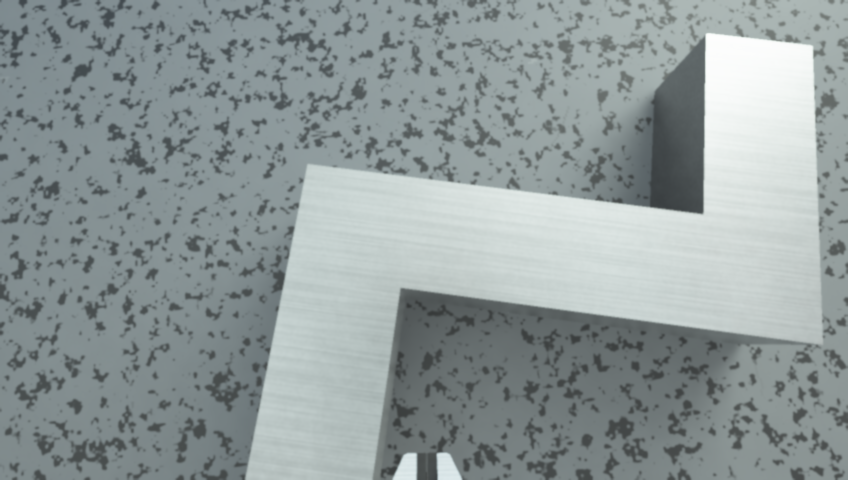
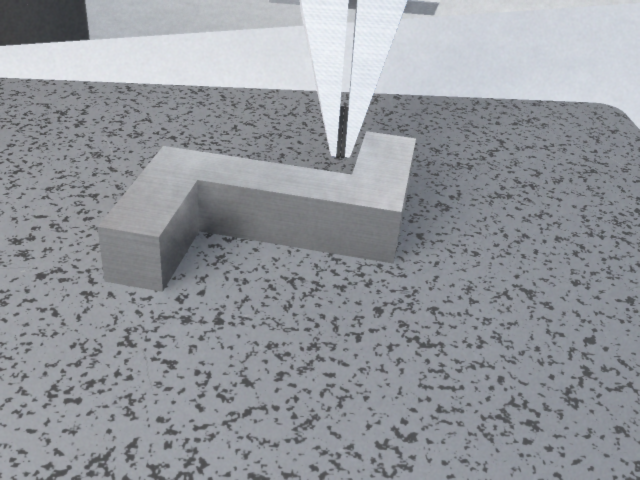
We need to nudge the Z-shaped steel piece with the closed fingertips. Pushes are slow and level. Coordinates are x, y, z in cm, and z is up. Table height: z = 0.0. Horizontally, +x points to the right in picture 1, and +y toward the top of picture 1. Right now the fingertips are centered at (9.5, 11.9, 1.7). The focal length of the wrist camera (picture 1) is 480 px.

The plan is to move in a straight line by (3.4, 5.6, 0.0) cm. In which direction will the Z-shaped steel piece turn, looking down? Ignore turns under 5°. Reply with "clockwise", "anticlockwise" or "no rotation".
no rotation

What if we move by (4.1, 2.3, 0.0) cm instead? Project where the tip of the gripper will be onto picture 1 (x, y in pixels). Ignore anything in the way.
(584, 364)

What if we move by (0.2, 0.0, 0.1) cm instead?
(433, 462)

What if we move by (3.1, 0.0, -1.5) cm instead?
(536, 448)

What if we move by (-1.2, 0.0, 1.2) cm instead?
(375, 473)

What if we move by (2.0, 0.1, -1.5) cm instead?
(496, 442)
